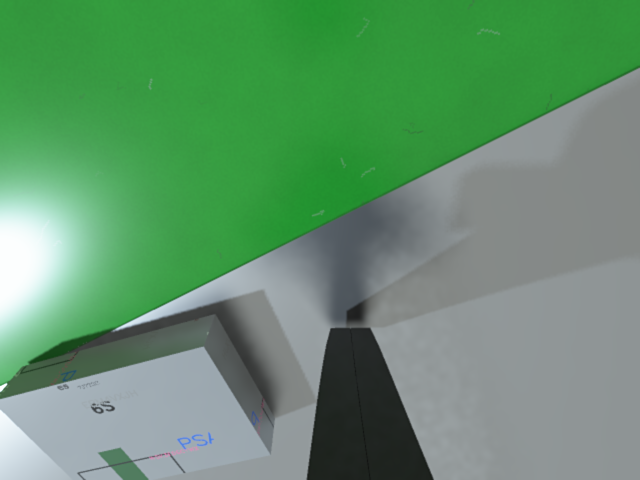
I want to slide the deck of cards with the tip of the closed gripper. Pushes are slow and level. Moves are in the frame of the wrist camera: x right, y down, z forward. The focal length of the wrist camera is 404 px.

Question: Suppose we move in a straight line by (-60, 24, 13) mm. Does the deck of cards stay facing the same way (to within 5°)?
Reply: Yes
